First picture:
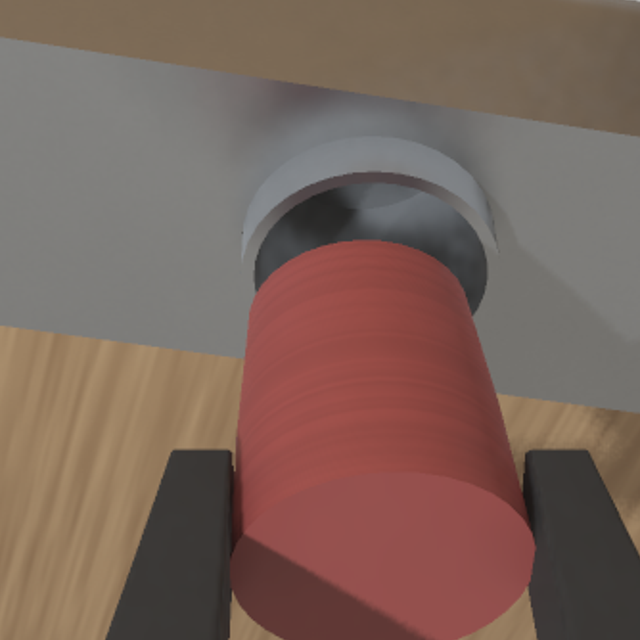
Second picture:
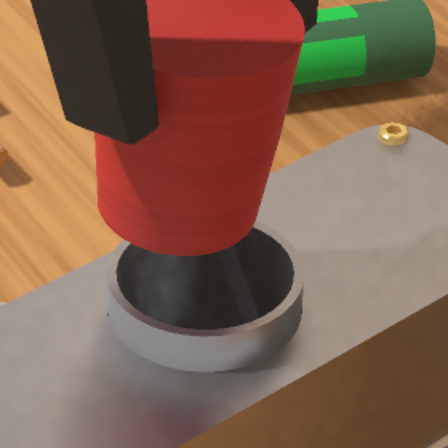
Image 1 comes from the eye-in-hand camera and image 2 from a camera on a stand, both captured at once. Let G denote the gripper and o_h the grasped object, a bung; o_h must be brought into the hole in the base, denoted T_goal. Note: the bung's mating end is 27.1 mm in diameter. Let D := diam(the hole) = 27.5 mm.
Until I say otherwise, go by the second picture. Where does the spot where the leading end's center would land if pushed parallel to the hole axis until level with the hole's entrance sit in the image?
x=177, y=267
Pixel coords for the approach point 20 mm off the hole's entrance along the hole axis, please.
x=205, y=165
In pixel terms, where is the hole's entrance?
x=204, y=271
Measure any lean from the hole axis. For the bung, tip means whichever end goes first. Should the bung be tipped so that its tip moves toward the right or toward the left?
Its tip should move toward the right.
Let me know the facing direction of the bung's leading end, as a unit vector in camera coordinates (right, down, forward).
[-0.02, 0.74, 0.67]
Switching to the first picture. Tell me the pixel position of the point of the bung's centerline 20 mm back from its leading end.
x=372, y=466
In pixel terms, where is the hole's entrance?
x=370, y=277
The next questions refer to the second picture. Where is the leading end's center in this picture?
x=177, y=204
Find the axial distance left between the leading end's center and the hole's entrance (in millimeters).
12.2
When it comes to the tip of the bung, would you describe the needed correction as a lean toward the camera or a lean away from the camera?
Toward
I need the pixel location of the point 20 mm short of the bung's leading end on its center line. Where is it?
x=190, y=93
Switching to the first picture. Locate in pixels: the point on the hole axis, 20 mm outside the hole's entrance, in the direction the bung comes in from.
x=377, y=396
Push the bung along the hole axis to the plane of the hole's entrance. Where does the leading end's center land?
x=355, y=251
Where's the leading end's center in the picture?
x=358, y=320
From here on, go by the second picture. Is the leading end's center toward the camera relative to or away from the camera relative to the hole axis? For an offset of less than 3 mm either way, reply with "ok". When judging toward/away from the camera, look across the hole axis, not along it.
ok
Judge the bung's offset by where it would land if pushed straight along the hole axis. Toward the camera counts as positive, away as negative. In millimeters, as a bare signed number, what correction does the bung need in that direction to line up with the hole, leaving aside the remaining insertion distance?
1.1
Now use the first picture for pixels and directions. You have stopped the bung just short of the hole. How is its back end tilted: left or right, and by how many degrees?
Right, 2°
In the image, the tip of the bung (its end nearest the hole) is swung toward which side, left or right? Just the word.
left
